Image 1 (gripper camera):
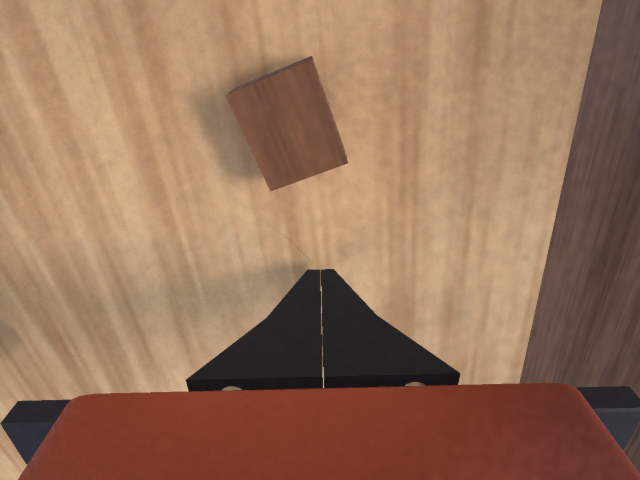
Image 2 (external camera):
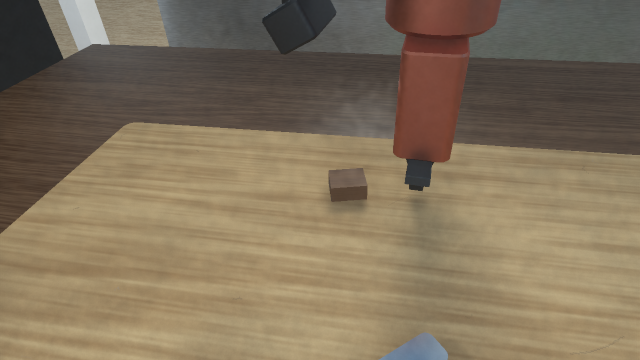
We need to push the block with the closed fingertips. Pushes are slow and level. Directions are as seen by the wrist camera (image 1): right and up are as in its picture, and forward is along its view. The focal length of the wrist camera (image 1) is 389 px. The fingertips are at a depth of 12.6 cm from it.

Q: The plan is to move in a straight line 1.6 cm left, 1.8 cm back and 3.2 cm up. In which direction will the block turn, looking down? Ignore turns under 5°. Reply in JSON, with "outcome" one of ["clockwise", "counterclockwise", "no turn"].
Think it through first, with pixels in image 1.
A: The push goes from [320, 280] to [264, 169].
In image 1, it goes mostly up.
The center of mass is at [290, 125].
The push's line passes left of the center of mass.
Pushing up, left of the center of mass, turns it clockwise.
Answer: {"outcome": "clockwise"}
